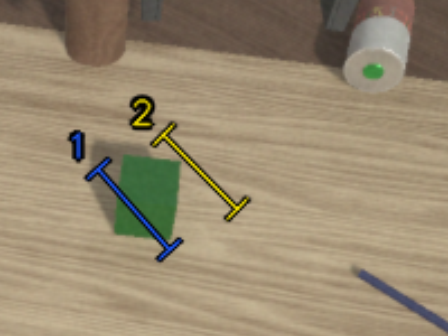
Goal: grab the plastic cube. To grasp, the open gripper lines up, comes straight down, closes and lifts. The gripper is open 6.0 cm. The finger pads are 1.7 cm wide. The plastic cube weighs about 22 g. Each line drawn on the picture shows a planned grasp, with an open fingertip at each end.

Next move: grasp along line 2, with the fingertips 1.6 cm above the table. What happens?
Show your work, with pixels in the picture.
Open fingertips: (163, 134) and (237, 209)
Way in: clear.
Between the pads: nothing. They close 0.4 cm to the side of it.
Answer: The fingers miss it, and close on air.
